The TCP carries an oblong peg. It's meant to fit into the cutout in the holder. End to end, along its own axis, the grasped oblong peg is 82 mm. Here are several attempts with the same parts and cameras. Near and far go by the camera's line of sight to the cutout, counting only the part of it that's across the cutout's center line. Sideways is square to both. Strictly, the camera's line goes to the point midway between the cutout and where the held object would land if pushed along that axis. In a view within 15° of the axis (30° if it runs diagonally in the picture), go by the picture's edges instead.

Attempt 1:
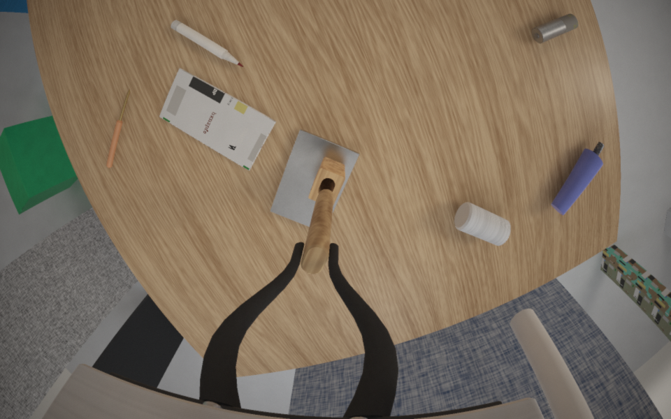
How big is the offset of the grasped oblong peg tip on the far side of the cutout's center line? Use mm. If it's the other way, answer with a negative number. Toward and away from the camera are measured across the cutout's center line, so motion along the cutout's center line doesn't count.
0

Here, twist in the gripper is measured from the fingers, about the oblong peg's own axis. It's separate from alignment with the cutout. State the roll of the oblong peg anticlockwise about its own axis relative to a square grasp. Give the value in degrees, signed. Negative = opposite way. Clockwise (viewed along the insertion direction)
-22.0

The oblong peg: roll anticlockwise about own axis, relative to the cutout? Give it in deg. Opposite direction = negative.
0.0

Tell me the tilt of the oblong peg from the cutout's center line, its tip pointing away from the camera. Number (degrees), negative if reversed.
0.0

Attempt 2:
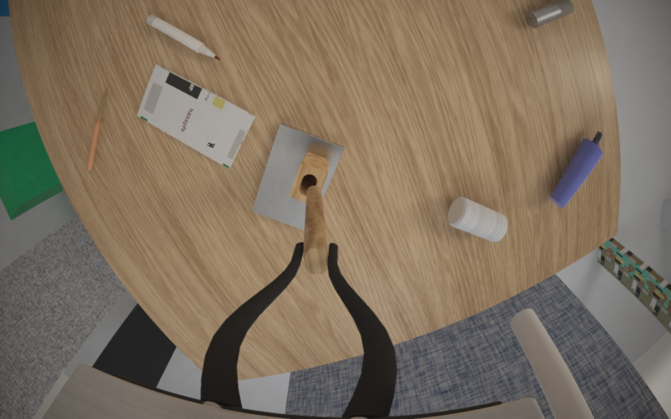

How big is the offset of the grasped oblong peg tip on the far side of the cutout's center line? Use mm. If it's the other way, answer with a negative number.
3

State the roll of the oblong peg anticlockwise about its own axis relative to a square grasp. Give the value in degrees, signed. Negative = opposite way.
7.7

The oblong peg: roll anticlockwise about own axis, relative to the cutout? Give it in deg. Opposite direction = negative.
29.0

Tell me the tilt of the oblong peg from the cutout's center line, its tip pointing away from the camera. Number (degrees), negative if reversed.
-0.7

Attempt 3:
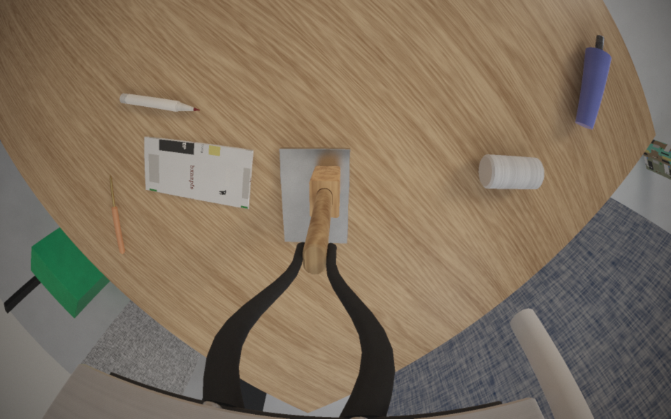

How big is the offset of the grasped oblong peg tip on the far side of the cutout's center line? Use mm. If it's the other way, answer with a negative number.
0

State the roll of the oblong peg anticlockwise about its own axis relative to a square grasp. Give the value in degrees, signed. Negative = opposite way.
0.0

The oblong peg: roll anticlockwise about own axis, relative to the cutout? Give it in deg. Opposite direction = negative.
0.0

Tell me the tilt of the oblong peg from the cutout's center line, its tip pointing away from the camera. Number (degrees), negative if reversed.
0.0

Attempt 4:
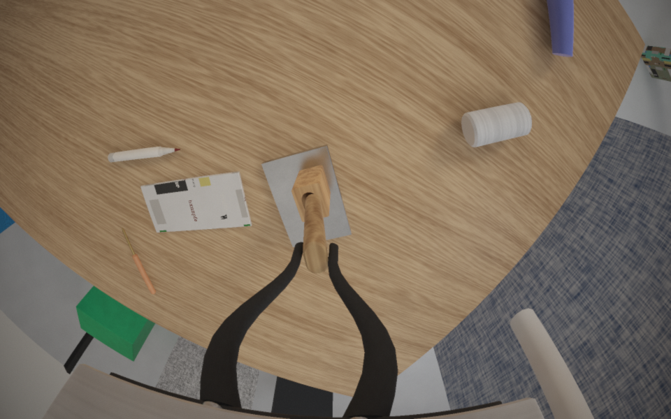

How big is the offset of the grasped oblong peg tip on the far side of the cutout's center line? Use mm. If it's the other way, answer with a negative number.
-1

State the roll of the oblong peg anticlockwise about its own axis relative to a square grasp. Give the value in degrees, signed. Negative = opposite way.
10.3

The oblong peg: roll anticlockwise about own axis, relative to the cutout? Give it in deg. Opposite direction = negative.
-5.6

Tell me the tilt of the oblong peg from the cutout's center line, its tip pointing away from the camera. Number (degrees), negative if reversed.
7.8

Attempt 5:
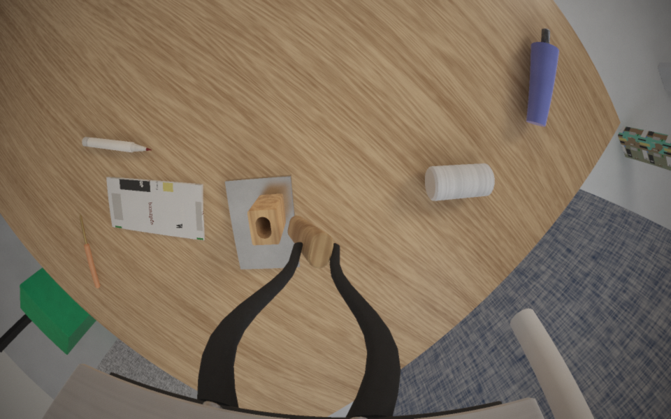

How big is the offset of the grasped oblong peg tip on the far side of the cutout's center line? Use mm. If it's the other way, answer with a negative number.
-11

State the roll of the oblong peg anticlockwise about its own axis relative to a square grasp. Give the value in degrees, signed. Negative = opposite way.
-12.4

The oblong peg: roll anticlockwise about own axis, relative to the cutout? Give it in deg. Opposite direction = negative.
-18.6

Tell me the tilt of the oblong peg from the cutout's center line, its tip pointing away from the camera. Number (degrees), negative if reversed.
17.6

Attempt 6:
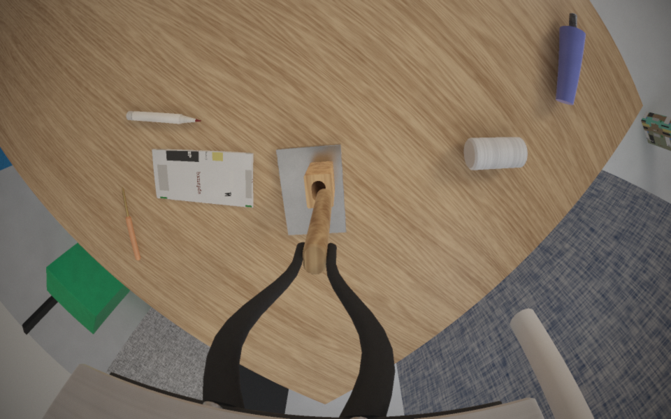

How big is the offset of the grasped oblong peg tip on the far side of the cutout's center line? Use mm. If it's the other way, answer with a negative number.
-3

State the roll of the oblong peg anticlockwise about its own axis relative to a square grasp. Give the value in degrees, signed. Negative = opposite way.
0.0

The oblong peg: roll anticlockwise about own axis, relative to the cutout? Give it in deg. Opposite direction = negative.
-4.8

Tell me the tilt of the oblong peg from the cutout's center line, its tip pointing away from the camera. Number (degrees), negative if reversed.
0.0

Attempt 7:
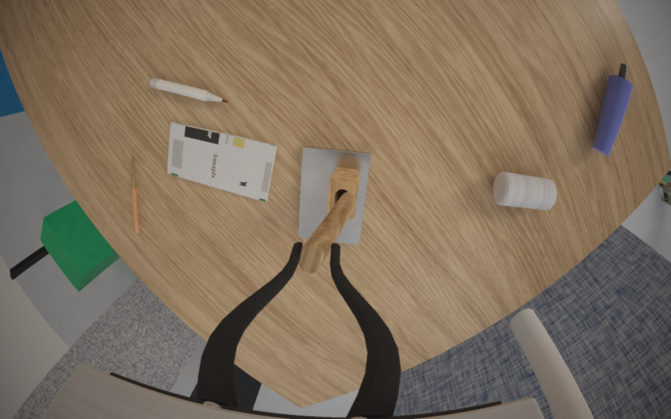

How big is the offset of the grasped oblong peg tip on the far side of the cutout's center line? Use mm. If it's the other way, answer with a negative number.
-2

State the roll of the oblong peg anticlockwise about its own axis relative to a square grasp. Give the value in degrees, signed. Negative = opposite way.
-16.6

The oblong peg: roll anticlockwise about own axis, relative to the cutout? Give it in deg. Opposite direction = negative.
-12.2

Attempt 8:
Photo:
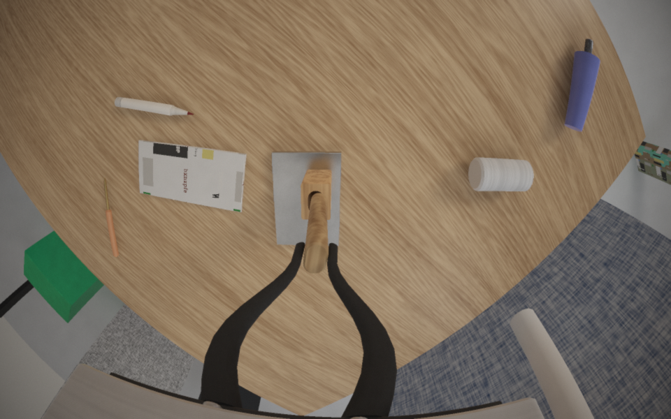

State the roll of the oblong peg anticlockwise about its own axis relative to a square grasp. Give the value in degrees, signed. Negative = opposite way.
-9.8

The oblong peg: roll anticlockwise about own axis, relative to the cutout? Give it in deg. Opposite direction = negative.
-9.5

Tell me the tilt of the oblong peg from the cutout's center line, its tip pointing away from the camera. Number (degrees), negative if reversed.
2.2
